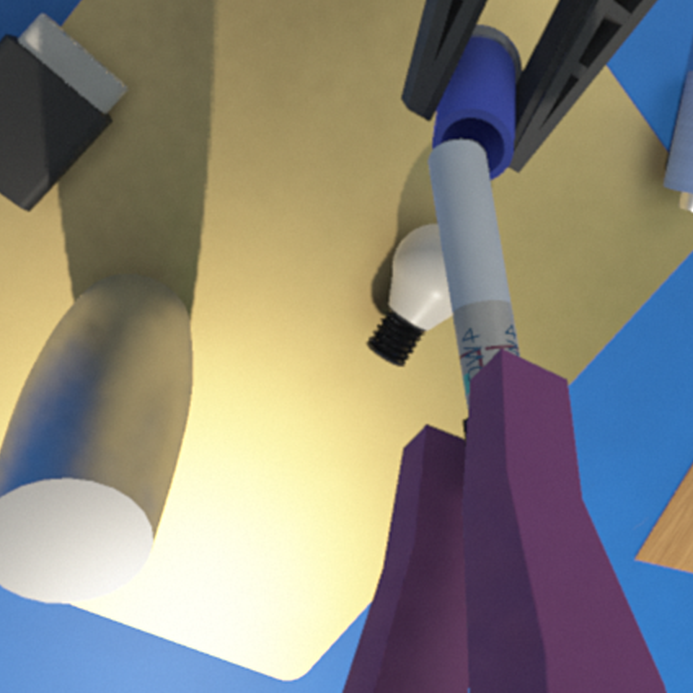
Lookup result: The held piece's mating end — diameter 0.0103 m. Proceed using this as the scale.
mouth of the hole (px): (472,147)
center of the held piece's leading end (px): (456,153)
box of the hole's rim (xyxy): [441, 117, 504, 175]
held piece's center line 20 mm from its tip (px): (473,260)
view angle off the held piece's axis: 62 degrees
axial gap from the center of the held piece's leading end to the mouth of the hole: 3.6 mm
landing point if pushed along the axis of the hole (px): (457,142)
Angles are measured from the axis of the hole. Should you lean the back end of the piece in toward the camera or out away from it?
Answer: toward
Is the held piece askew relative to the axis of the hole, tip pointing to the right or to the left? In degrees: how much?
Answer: 14 degrees left
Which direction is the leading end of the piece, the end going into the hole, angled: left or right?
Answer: left
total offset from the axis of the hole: 2.9 mm
